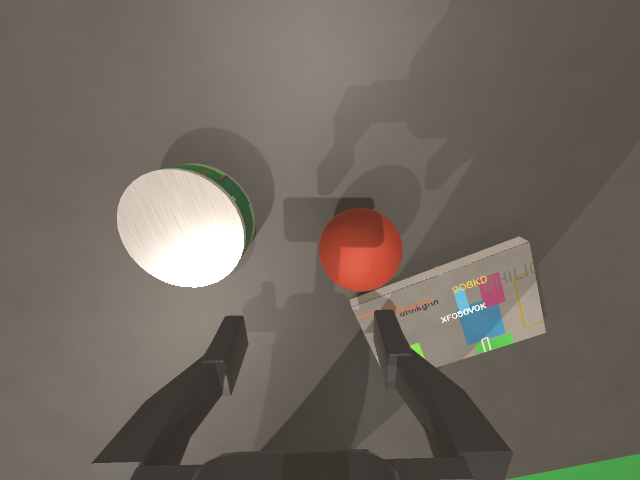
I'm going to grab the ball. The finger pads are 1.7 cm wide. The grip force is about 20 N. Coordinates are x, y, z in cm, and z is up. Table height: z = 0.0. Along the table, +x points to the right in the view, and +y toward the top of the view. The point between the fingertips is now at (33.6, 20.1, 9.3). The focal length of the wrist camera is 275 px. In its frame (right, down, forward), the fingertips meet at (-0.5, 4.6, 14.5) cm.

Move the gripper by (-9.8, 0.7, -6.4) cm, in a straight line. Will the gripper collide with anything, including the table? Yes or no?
Yes
